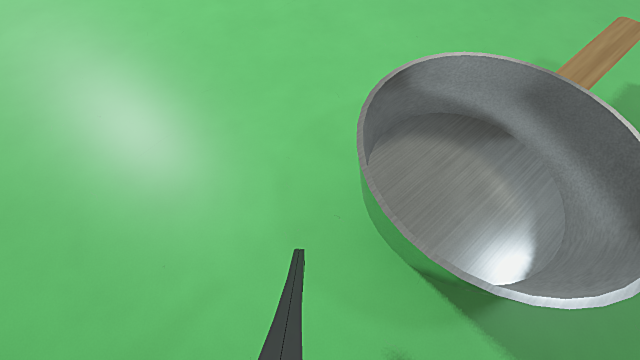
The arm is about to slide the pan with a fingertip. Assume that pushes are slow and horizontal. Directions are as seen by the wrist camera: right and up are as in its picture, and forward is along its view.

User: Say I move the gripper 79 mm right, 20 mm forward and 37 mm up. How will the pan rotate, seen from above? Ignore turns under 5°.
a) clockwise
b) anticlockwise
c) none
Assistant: c

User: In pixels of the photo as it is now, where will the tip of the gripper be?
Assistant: (453, 172)

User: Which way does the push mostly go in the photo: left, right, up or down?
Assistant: right

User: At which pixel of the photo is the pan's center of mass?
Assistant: (477, 168)

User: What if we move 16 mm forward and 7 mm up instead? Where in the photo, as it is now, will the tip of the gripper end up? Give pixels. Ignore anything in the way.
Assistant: (302, 231)

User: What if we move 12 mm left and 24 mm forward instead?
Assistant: (281, 241)

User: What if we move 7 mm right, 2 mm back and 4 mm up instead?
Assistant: (315, 246)

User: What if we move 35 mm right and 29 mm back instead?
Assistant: (398, 281)

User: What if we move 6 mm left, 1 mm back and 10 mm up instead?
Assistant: (286, 232)

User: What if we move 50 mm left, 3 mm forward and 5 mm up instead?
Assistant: (189, 242)
